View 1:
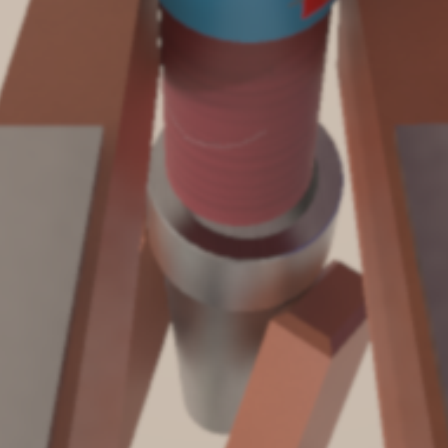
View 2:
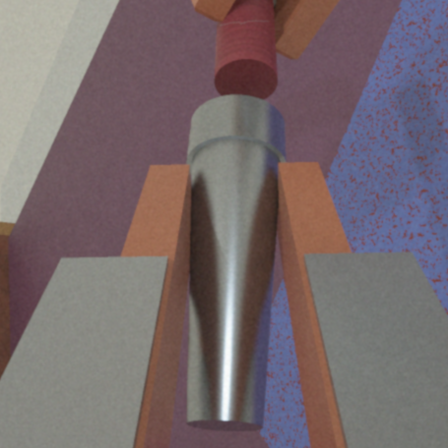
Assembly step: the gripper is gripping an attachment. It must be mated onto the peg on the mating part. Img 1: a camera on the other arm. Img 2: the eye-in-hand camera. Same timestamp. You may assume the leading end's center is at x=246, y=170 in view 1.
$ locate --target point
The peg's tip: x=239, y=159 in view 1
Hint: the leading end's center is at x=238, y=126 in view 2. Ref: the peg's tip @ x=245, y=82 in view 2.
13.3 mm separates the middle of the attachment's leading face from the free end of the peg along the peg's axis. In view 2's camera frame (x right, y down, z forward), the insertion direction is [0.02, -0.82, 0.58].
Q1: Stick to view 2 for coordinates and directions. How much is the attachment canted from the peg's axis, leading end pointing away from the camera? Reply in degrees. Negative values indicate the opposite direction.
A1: 0
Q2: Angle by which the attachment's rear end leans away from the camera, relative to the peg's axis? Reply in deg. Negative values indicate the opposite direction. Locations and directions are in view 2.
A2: 0
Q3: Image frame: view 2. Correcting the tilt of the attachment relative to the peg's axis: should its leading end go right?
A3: no
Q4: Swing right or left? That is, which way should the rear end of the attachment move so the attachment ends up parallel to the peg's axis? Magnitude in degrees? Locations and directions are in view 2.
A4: right, 2°
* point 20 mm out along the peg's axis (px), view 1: x=236, y=231
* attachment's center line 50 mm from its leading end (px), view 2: x=231, y=275
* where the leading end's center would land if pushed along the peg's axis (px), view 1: x=248, y=120
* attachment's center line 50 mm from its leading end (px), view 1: x=231, y=317
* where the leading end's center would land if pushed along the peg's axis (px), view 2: x=238, y=95
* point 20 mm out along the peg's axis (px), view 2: x=246, y=130
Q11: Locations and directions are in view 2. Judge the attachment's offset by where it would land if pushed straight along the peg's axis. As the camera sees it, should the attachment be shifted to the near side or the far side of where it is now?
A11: the near side
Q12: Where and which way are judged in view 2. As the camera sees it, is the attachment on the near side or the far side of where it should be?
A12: the far side
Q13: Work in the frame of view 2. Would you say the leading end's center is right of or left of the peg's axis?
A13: left
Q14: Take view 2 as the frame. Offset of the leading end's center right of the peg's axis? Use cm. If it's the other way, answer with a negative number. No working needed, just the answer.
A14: -0.25
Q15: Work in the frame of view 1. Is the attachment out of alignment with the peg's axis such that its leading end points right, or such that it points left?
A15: right
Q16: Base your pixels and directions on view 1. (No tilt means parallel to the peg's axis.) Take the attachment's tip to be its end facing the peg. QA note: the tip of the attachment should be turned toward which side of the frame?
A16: Left
